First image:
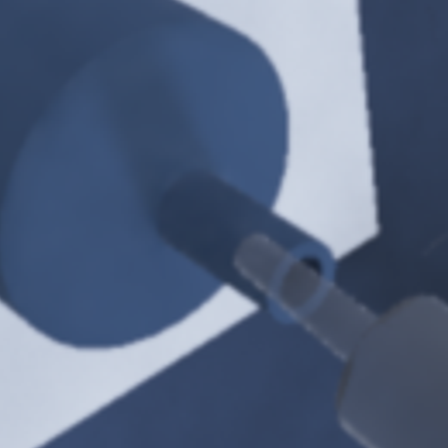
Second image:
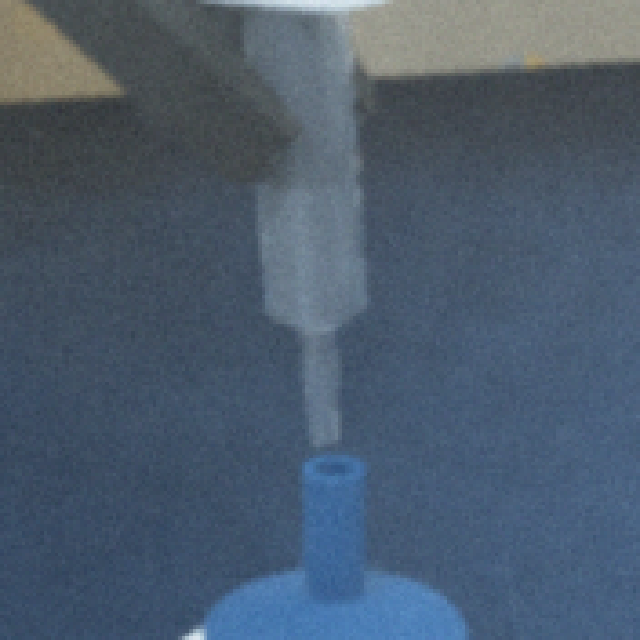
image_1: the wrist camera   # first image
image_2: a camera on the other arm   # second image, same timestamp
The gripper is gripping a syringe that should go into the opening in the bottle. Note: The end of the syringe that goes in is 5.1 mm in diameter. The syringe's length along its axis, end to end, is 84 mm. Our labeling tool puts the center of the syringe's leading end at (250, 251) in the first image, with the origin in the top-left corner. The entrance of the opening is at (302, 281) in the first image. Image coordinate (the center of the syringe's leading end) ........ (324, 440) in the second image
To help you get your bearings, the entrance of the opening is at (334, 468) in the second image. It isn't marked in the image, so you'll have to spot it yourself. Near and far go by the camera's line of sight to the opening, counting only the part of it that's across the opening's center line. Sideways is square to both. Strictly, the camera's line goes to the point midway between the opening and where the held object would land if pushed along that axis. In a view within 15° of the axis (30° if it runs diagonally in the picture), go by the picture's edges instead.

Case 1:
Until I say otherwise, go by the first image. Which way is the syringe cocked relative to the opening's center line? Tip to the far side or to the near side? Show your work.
If it were straight, the syringe would be seen about 48° from end-on
It's seen about 52° from end-on
Its back end leans 52 - 48 = 4° to the far side, so its tip points to the near side
=> near side
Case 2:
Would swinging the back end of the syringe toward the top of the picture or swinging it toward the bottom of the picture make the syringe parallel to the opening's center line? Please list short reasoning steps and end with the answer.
Tip at (250, 251)
20 mm back along its center line: (381, 354)
If it were straight, that would be at (382, 338)
The difference has a component of 14.4 px toward the bottom of the picture
At about 11.16 px/mm, that's 14.4 / 11.16 = 1.3 mm
Its back end leans asin(1.3 / 20) = 4° that way, so its tip points toward the top of the picture
=> up
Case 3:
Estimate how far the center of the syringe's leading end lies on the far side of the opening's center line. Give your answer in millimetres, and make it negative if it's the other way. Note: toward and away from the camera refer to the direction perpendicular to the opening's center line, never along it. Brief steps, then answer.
The first image: tip at (250, 251), opening at (302, 281)
The second image: tip at (324, 440), opening at (334, 468)
Let g be the gap along the axis, d the offset away from the first image's camera, and s the offset downward in the first image
s ≈ 0.3 mm
In the first image it looks -6.1 mm out along the axis: 0.76 g + 0.65 d = -6.1
In the second image it looks 4.2 mm out along the axis: 0.92 g - 0.4 d - 0.05 s = 4.2
Solving: g = 0.3 mm, d = -9.8 mm
=> -9.8
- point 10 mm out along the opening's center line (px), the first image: (364, 323)
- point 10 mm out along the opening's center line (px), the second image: (334, 404)
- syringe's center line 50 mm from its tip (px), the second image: (303, 118)
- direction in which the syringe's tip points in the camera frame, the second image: [0.08, 0.88, 0.46]
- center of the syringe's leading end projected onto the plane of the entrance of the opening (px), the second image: (324, 442)
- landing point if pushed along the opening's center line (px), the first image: (248, 250)
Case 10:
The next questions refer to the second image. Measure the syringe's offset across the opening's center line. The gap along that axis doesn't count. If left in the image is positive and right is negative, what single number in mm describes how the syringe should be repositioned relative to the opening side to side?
-1.5 mm
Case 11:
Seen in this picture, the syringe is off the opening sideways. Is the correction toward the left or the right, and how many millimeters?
Toward the right, 1.5 mm
